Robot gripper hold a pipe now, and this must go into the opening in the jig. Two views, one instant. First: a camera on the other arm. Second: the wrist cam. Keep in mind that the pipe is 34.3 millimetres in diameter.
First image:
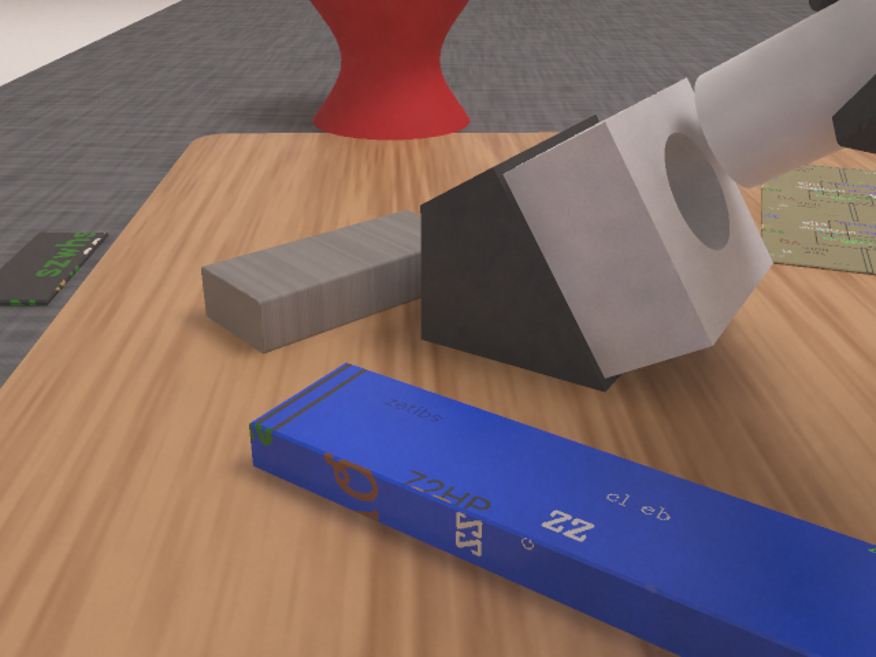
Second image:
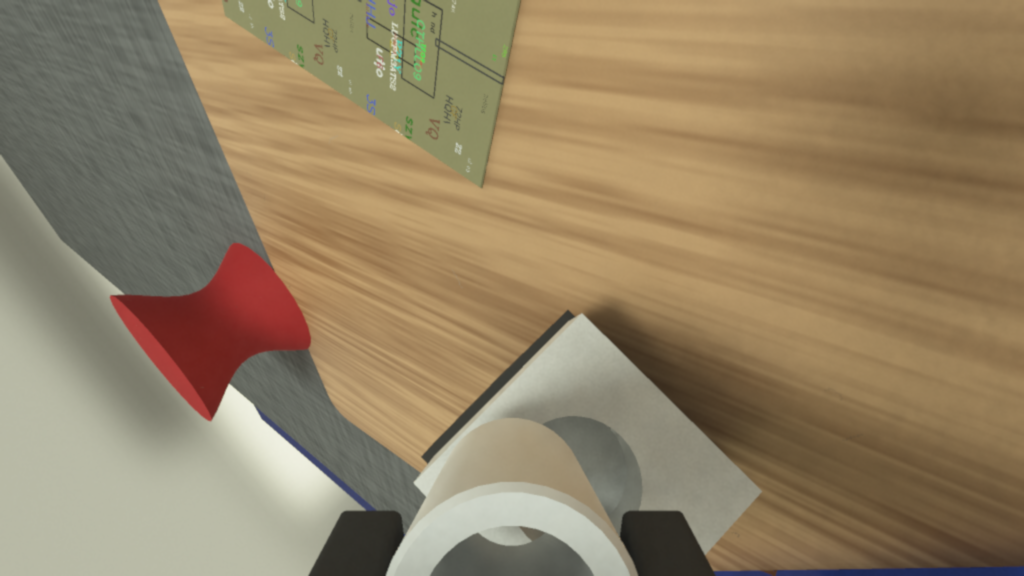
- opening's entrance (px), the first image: (698, 191)
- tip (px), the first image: (728, 131)
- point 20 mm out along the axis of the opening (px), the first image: (767, 161)
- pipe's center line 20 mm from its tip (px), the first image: (797, 97)
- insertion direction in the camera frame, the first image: [-0.72, 0.29, 0.63]
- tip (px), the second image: (511, 492)
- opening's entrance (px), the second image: (574, 485)
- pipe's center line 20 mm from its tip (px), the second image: (511, 523)
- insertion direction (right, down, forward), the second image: [0.00, 0.14, 0.99]
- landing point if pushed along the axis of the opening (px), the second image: (511, 481)
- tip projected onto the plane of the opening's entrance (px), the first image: (695, 146)

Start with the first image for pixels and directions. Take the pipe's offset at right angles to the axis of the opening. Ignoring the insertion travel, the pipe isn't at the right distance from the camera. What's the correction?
Bring it closer to the camera.

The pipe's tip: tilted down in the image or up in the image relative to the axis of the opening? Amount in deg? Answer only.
down, 1°

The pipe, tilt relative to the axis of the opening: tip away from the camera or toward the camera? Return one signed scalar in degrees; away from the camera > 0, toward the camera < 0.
+1
